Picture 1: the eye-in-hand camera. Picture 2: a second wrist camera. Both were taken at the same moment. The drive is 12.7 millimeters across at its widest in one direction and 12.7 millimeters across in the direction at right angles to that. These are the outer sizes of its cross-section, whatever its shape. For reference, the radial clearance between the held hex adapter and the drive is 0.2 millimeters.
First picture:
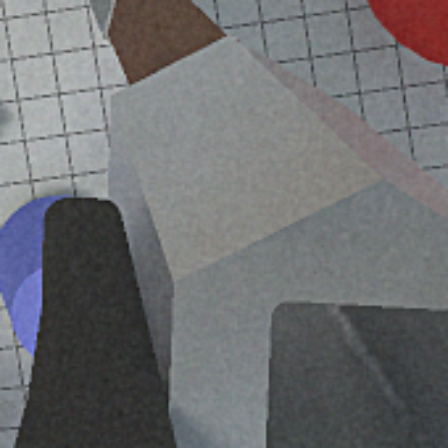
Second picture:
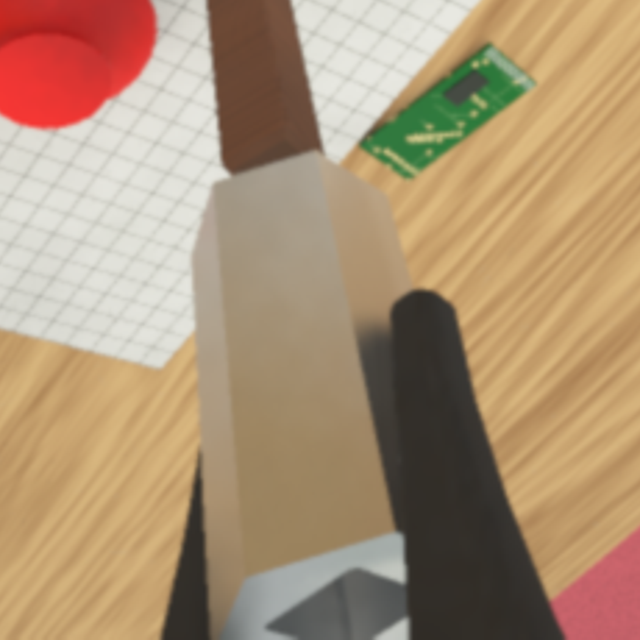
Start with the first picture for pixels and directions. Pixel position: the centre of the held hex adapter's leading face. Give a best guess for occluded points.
(224, 165)

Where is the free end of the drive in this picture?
(222, 125)

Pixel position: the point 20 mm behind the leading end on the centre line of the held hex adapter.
(266, 234)

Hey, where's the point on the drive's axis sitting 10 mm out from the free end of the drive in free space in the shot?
(239, 149)

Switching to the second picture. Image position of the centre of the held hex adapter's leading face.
(288, 223)

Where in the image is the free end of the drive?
(276, 172)

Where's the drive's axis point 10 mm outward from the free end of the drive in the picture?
(284, 224)

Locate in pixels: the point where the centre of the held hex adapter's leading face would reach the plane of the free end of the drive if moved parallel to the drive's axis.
(278, 161)

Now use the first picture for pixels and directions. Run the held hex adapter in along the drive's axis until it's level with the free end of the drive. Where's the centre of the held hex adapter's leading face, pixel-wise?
(205, 135)

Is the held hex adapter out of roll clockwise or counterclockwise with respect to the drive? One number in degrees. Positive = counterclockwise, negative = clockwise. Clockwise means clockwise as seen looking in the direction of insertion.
+12

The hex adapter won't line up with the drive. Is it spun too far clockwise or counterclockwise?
It's spun 12° too far counterclockwise.

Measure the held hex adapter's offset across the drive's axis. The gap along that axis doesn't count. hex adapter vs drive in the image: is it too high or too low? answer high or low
low
